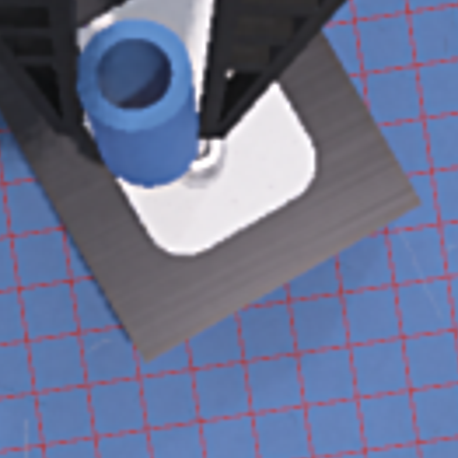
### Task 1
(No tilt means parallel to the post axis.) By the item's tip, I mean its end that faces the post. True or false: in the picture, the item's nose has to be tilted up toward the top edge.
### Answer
True

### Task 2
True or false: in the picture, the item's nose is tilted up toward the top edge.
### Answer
False

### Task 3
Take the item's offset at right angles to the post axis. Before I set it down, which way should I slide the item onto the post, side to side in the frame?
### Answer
Right

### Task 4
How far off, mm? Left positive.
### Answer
6.9 mm

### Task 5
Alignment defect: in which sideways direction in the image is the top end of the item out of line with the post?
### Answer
Left

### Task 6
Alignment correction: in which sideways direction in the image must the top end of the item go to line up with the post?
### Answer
Right
